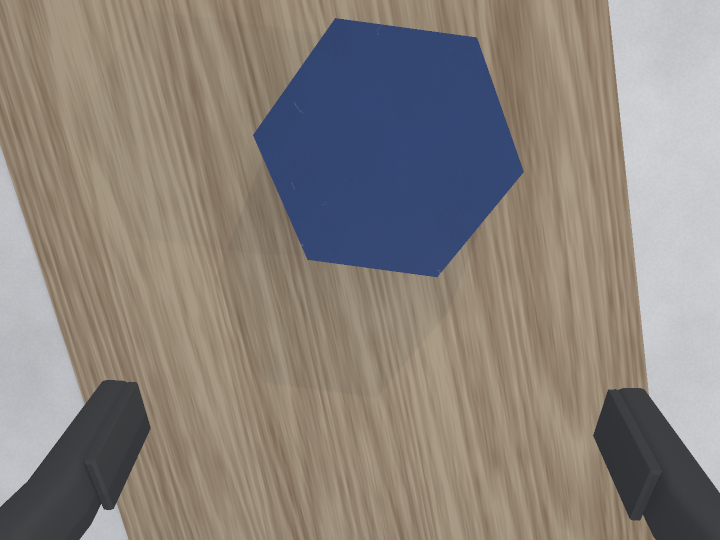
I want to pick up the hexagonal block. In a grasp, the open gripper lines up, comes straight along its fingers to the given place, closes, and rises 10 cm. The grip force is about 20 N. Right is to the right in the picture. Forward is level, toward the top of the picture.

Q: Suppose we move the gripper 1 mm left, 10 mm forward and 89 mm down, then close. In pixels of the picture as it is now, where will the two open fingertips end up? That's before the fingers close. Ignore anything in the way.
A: [251, 258] and [486, 260]

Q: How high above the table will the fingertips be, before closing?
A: 10 mm

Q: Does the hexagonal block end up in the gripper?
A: No

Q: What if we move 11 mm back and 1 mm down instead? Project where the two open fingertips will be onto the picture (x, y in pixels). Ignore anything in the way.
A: [153, 458] and [590, 466]

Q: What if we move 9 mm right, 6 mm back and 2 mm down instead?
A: [200, 433] and [640, 440]

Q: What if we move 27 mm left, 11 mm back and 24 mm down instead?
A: [72, 401] and [422, 407]

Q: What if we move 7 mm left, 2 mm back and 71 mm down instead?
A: [221, 307] and [478, 310]
